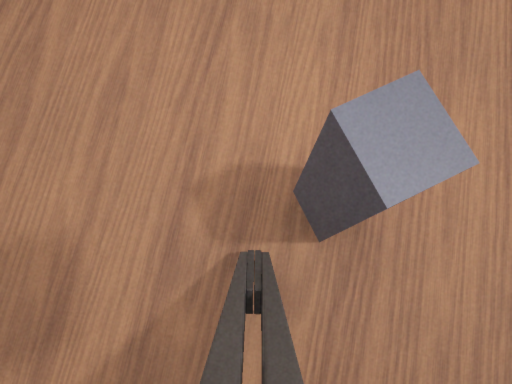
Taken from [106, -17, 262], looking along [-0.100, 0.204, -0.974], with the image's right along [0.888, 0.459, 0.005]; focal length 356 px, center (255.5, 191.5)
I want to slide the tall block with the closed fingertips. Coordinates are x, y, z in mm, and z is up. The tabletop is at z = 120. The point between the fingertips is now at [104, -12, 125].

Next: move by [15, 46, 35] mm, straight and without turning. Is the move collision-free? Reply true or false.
false

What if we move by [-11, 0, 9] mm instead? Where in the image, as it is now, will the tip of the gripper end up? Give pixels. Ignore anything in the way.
[226, 245]

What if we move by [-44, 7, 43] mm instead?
[126, 156]

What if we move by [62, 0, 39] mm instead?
[474, 370]
